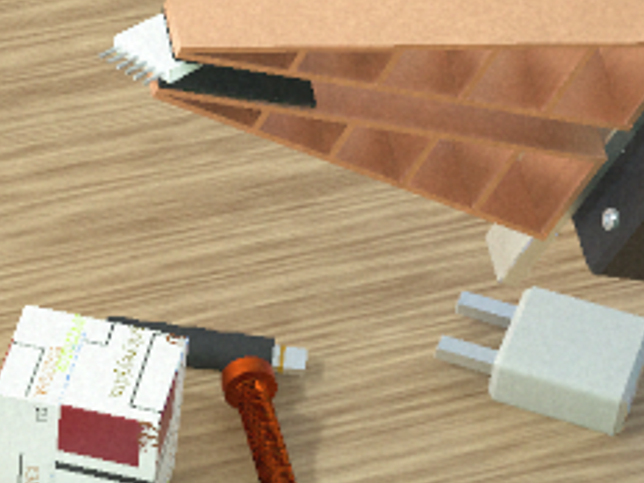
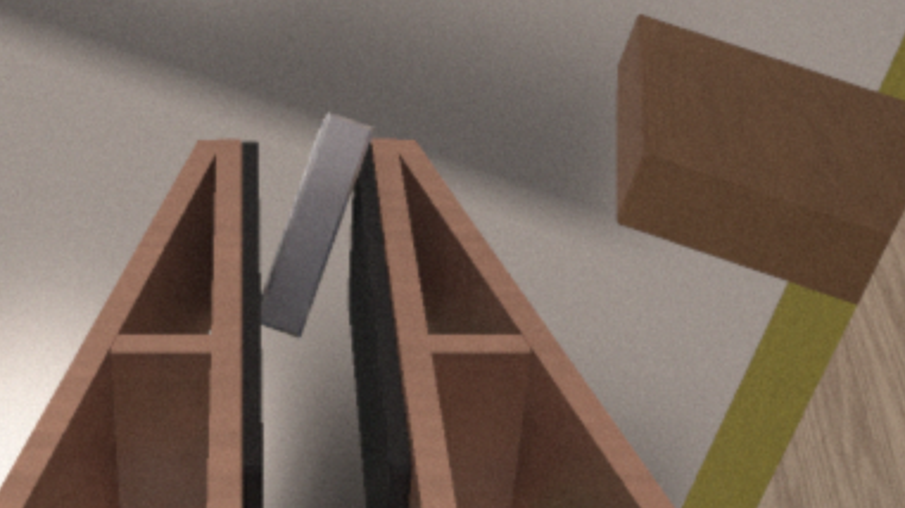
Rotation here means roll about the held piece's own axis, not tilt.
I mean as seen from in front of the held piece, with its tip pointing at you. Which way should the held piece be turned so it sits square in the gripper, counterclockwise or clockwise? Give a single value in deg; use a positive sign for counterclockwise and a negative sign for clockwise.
-19
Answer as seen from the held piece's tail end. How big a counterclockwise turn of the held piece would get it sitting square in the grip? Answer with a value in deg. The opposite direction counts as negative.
19
